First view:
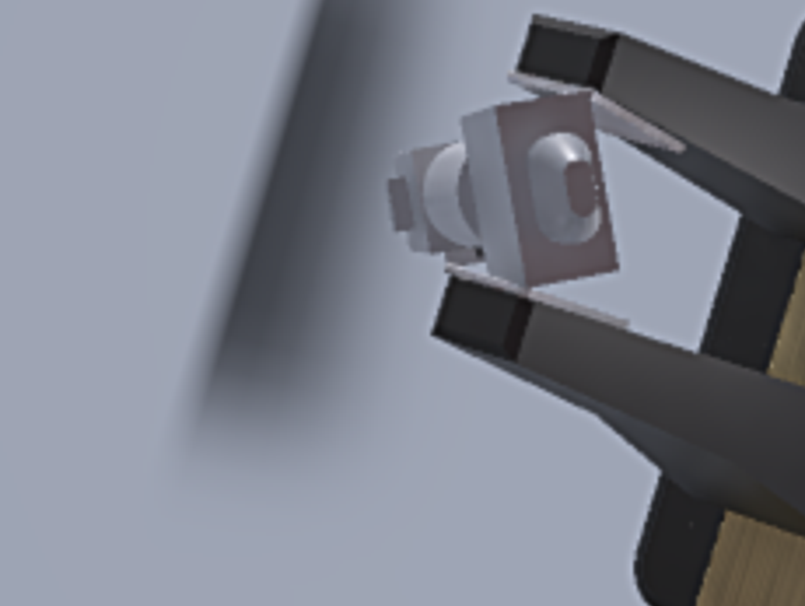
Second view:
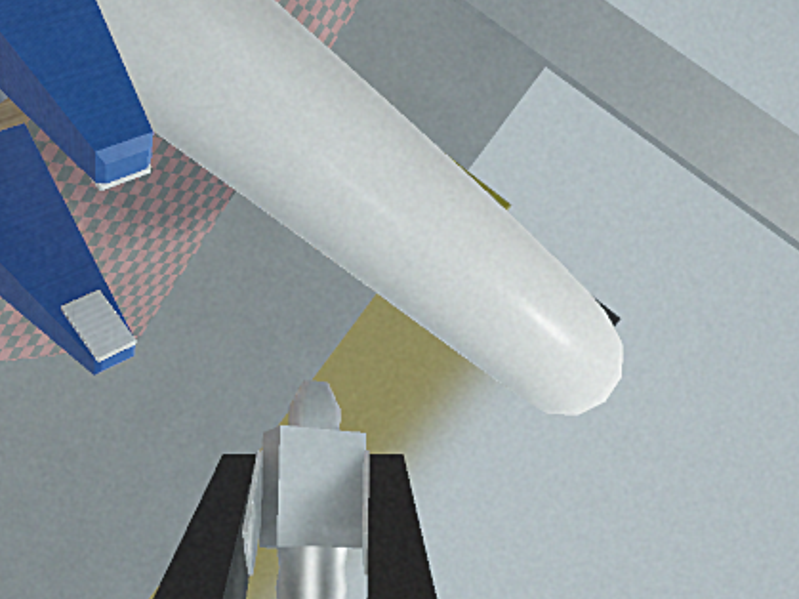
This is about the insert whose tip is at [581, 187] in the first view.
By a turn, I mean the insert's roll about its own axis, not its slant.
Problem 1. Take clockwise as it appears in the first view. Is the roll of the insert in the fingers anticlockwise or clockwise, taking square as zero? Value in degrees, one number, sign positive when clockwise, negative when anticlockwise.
-28
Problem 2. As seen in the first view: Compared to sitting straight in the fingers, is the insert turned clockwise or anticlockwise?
anticlockwise
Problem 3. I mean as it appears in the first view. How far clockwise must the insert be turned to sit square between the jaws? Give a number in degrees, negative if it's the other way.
28
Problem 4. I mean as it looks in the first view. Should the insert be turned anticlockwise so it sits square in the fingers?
no
